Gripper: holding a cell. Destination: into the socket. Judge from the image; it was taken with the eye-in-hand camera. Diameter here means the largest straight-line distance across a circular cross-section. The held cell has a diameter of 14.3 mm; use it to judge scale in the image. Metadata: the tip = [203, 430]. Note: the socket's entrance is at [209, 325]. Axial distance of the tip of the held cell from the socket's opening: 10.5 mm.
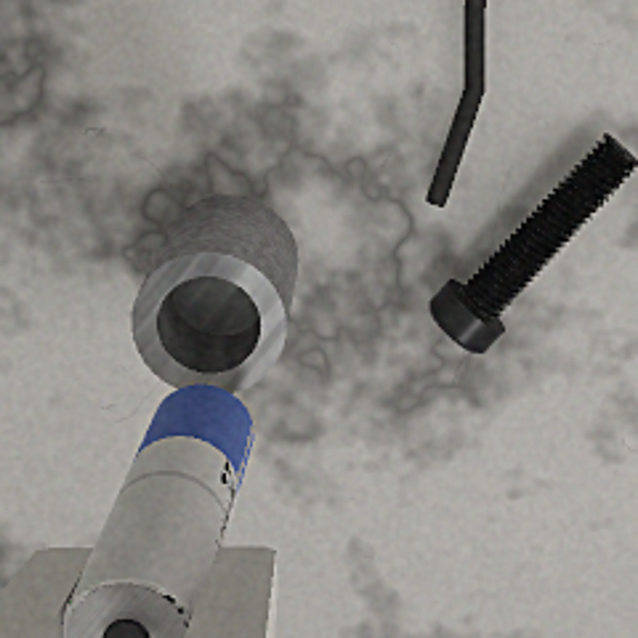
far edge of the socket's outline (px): [195, 371]
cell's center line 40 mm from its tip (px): [146, 586]
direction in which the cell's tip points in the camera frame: [0.00, -0.29, 0.96]
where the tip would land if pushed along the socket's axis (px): [212, 398]
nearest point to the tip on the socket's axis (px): [199, 353]
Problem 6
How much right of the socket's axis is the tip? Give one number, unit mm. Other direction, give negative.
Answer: 3.6
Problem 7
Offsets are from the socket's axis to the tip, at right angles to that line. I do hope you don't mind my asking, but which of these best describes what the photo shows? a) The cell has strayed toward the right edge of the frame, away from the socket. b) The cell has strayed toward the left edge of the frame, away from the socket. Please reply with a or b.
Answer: a
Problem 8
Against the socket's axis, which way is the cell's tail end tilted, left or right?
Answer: left
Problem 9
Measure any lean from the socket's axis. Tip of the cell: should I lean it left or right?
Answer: Left.
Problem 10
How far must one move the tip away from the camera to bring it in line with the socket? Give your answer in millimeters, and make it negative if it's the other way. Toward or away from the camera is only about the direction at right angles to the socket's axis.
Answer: -11.0
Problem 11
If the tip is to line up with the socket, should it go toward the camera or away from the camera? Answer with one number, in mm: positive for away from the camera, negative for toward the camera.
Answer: -11.0
